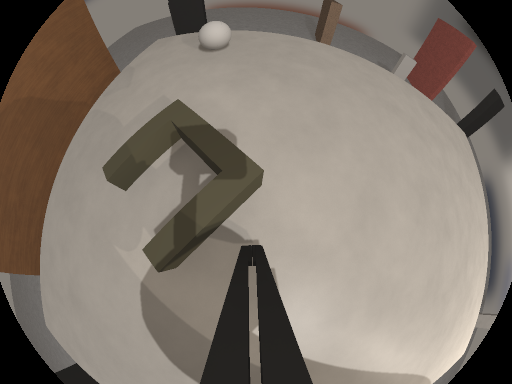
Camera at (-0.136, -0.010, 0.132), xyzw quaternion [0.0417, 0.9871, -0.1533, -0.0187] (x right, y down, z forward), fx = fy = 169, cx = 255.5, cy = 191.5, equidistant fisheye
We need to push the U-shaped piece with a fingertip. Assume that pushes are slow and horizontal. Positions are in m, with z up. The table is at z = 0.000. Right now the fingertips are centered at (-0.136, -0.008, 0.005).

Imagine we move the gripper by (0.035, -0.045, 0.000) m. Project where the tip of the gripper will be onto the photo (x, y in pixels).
(204, 193)

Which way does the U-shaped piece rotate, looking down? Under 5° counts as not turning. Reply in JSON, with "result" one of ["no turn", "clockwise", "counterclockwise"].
{"result": "no turn"}
